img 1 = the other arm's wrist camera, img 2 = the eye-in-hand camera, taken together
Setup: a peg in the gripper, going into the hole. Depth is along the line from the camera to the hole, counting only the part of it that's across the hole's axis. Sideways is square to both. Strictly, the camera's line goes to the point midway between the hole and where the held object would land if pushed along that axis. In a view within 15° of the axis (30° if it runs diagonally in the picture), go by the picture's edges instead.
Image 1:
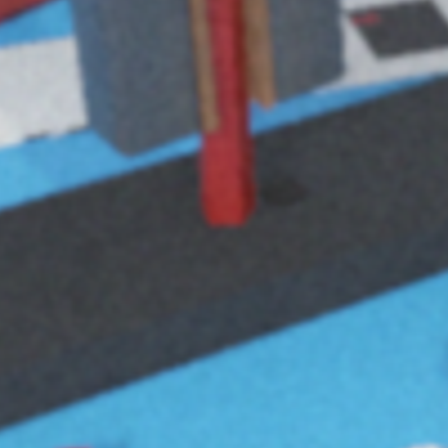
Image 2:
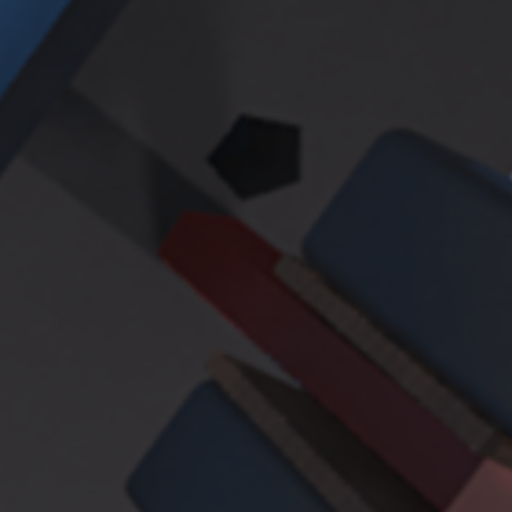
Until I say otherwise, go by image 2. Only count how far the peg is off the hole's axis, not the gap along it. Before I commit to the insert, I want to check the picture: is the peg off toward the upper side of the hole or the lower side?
It's off toward the lower side in the picture.
